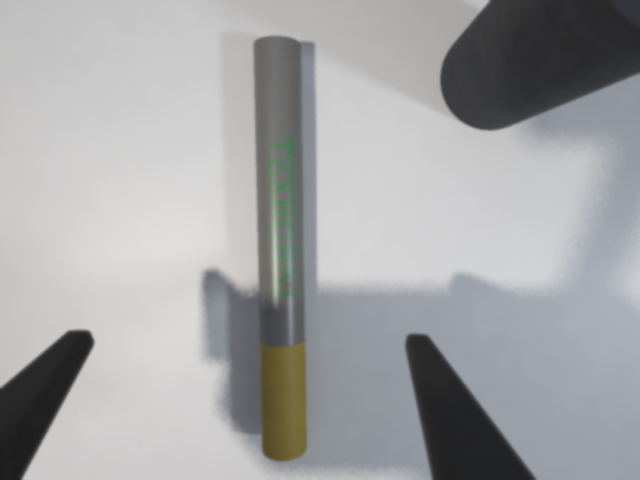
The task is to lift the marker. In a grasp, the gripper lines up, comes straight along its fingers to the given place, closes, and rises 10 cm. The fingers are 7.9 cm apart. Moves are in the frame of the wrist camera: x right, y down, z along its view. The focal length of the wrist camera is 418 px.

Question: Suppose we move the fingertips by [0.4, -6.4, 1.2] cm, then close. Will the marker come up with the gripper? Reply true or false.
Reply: false

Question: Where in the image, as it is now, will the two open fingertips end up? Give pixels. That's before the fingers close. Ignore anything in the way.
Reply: [131, 98] and [411, 103]

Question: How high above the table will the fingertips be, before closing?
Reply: 3.1 cm

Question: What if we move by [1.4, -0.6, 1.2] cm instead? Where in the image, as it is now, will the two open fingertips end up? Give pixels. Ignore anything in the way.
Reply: [166, 307] and [446, 310]

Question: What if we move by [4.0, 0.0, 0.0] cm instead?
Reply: [250, 336] and [561, 340]
